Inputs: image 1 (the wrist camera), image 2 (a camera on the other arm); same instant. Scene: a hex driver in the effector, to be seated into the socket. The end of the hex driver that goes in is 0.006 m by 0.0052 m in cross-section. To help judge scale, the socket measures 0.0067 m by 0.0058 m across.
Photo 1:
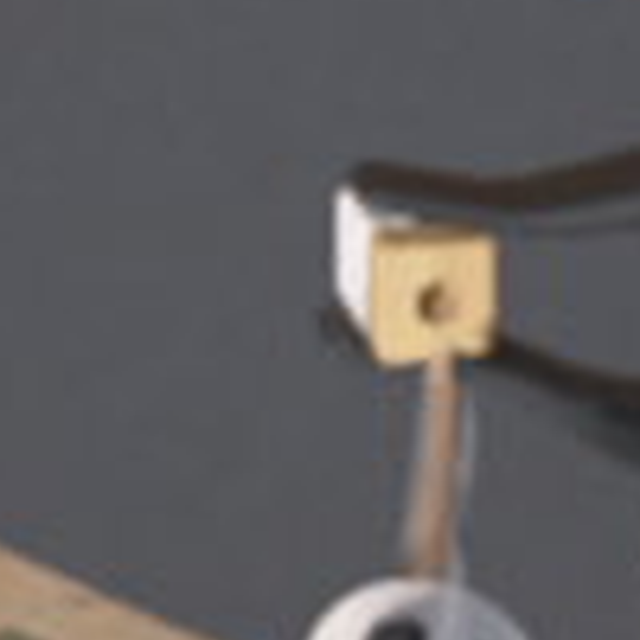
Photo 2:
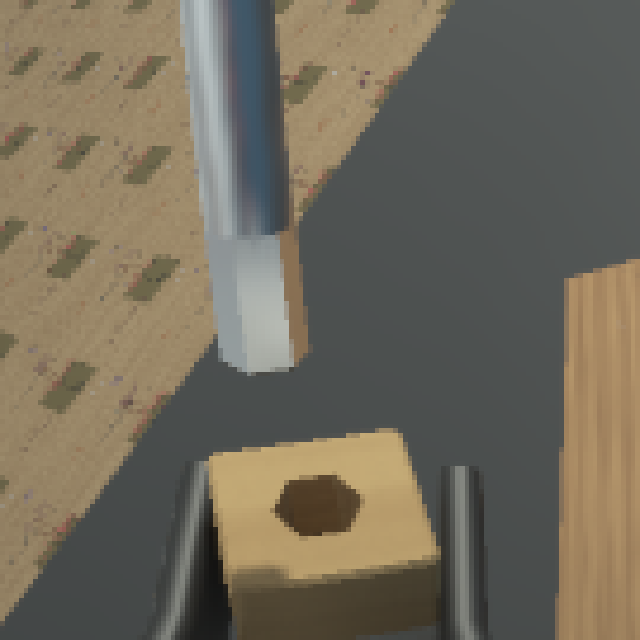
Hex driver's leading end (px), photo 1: [452, 366]
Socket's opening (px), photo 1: [437, 303]
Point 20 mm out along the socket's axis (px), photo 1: [487, 370]
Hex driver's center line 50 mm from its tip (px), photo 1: [428, 592]
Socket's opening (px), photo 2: [318, 505]
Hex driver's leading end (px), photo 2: [266, 359]
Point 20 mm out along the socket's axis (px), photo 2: [296, 306]
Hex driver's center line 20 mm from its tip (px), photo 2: [233, 76]
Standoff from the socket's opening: 13.6 mm
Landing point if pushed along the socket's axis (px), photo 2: [283, 488]
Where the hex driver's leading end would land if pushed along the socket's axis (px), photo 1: [420, 321]
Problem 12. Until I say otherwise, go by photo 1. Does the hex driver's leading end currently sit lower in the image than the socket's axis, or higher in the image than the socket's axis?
Lower
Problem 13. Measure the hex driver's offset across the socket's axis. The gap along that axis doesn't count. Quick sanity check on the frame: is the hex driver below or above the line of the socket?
Below
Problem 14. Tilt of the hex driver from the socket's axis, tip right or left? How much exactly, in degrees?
Right, 19°
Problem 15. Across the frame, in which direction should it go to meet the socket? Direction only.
right
